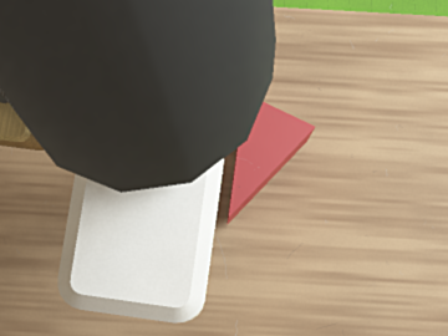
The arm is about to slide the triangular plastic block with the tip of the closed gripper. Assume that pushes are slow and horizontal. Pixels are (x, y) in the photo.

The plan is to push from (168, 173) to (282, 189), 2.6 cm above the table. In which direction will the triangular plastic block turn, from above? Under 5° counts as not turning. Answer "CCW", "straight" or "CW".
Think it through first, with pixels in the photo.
In the photo, it goes mostly right.
The center of mass is at (261, 152).
The push's line passes below the center of mass.
Pushing right, below the center of mass, turns it counterclockwise.
Answer: CCW
